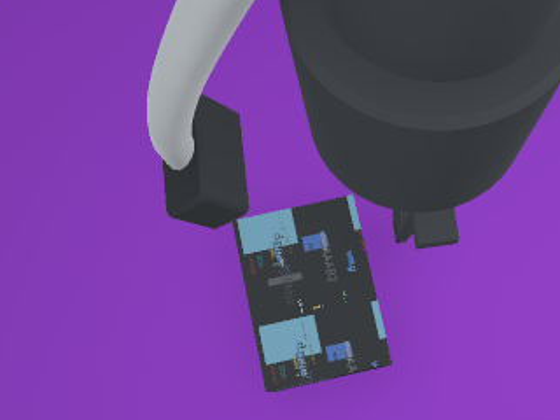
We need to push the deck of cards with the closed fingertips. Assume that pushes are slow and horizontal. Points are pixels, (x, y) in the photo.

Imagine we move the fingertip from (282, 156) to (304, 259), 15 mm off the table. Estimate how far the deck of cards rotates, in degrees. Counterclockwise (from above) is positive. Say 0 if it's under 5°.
0

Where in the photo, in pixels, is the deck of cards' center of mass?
(312, 294)

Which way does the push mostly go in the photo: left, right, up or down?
down
